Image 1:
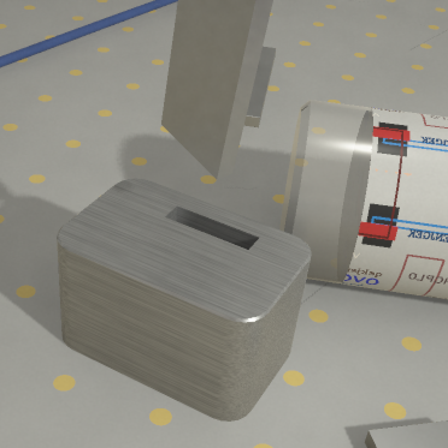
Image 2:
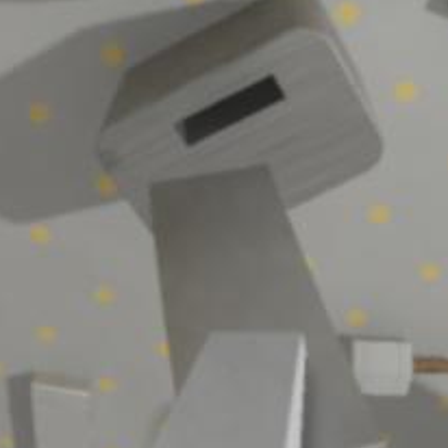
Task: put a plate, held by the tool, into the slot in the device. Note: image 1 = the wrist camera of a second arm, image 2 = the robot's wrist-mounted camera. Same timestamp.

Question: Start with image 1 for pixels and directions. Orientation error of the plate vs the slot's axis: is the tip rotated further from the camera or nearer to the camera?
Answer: further

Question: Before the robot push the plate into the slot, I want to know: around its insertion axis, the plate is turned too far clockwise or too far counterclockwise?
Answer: Too far clockwise

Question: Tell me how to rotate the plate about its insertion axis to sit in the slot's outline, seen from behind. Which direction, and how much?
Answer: Counterclockwise, 23 degrees

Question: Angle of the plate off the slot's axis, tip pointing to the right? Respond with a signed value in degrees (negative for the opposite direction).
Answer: -5

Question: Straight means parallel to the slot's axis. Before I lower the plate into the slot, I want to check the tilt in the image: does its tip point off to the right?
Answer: No
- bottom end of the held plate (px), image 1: [195, 149]
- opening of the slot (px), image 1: [211, 227]
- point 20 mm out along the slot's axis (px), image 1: [219, 152]
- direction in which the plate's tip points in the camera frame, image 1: [-0.13, 0.65, 0.75]
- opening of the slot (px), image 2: [228, 111]
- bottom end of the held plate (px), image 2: [209, 183]
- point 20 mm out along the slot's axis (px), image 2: [226, 160]
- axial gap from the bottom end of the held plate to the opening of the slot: 20.2 mm
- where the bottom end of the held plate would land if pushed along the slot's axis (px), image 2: [214, 131]
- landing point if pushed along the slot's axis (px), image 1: [189, 225]
